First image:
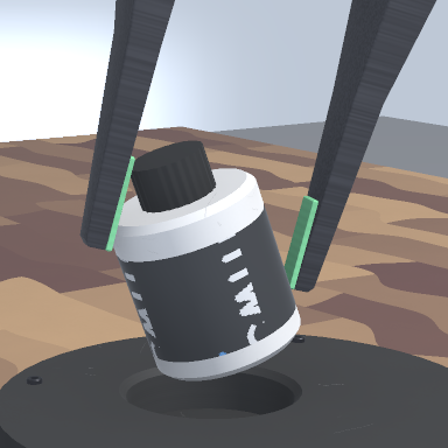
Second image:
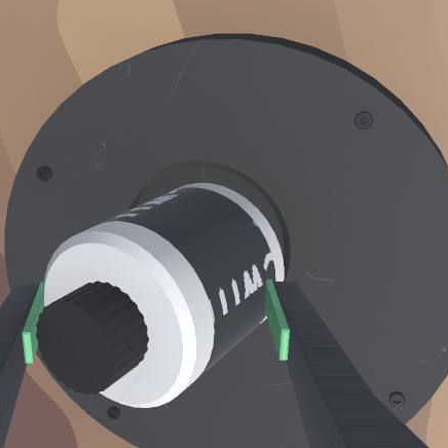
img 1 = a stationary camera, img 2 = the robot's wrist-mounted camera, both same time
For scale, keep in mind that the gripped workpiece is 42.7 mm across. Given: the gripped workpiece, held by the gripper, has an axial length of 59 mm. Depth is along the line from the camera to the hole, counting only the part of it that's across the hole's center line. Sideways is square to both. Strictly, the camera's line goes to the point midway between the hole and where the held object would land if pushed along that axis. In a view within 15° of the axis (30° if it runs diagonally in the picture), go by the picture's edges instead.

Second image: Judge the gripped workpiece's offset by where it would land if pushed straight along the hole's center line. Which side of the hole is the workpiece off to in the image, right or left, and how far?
Right, 5 mm

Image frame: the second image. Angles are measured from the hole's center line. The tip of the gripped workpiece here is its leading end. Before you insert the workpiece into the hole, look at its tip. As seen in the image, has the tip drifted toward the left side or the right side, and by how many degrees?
The right side, 17.8 degrees

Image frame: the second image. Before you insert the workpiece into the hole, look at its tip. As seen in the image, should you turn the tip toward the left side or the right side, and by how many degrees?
The left side, 17.8 degrees

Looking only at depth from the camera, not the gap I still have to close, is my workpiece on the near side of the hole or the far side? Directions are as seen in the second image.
It's on the near side.

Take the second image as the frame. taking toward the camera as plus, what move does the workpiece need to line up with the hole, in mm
-5 mm

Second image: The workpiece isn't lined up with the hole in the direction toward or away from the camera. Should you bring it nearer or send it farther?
Farther
